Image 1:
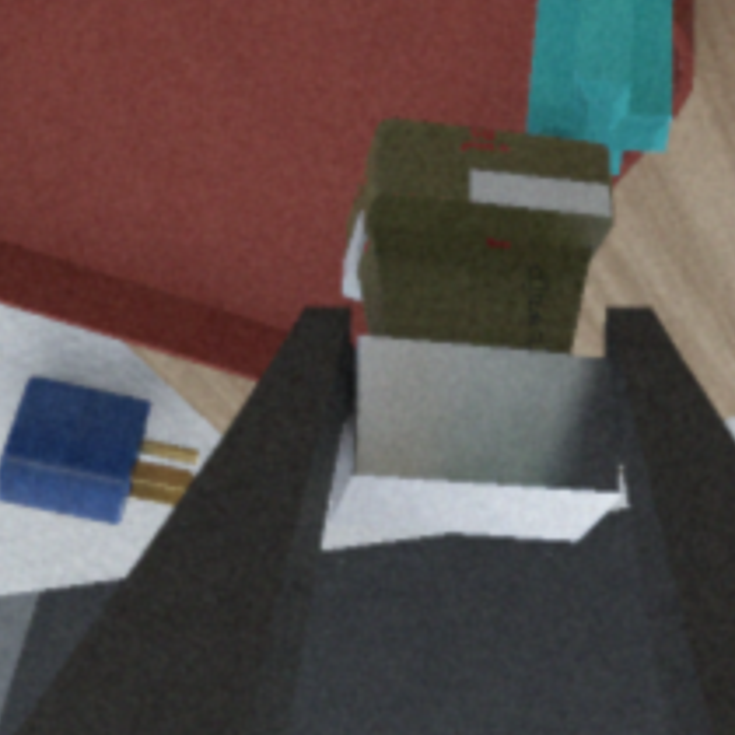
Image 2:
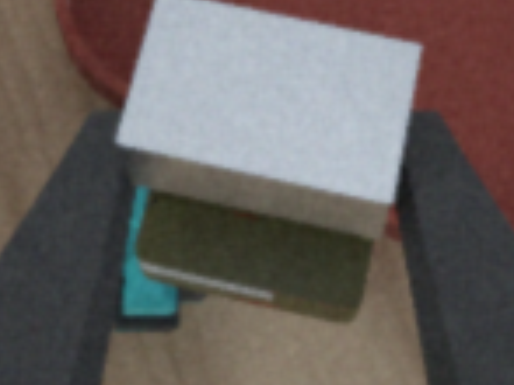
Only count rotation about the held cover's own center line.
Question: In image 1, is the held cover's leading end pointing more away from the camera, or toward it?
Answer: Away
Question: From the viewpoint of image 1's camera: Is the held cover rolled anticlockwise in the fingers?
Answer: No
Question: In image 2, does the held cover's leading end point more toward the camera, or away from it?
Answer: Away
